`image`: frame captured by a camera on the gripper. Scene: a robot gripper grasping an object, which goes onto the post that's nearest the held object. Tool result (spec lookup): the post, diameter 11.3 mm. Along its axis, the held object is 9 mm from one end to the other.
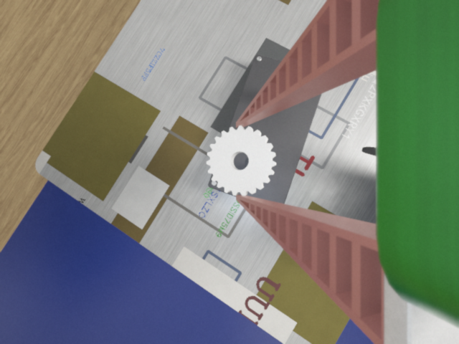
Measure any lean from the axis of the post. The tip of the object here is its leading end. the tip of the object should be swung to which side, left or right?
left
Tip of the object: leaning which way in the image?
Right
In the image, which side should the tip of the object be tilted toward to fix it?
Left
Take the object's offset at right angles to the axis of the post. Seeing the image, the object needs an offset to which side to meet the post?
The right
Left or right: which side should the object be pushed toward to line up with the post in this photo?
right
